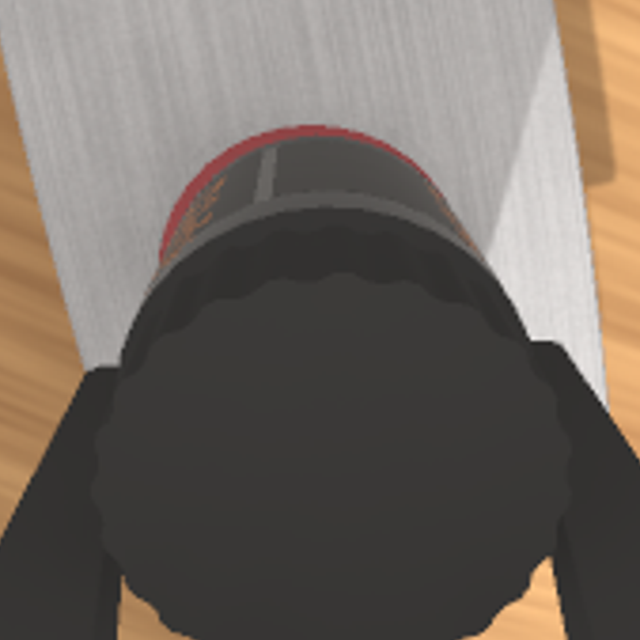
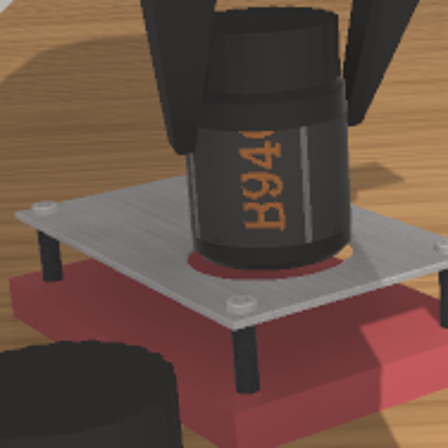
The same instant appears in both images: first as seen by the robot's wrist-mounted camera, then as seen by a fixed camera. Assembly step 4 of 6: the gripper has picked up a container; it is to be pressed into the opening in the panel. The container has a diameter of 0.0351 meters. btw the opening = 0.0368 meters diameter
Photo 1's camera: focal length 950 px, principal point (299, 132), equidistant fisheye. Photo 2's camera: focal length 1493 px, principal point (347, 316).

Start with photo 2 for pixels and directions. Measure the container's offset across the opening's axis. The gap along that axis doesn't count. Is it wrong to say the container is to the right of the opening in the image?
No
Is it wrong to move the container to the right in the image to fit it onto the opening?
Yes
